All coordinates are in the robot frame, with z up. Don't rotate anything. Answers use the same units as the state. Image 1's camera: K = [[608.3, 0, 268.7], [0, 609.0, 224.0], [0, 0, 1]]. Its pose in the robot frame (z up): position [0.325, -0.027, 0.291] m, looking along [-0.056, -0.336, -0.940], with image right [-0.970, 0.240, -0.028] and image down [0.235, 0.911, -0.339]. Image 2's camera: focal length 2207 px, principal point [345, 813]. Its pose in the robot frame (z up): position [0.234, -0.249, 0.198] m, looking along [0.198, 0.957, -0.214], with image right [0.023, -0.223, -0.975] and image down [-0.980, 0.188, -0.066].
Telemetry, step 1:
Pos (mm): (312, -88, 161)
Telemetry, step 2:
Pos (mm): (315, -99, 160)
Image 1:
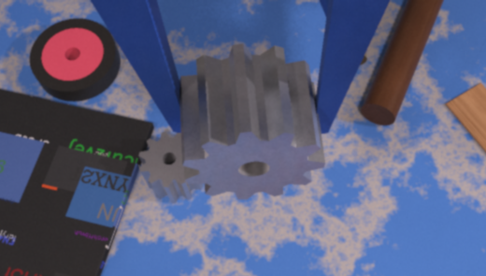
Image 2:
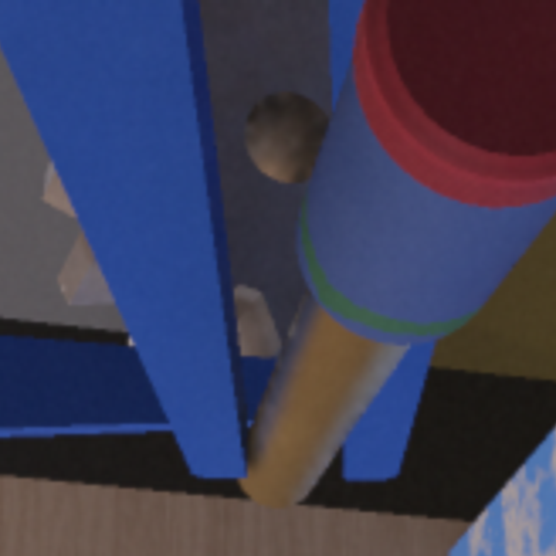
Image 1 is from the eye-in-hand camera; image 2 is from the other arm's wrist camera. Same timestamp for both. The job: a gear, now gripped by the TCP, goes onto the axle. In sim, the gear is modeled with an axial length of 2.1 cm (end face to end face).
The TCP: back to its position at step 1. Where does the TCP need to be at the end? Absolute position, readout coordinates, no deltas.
(312, -88, 161)
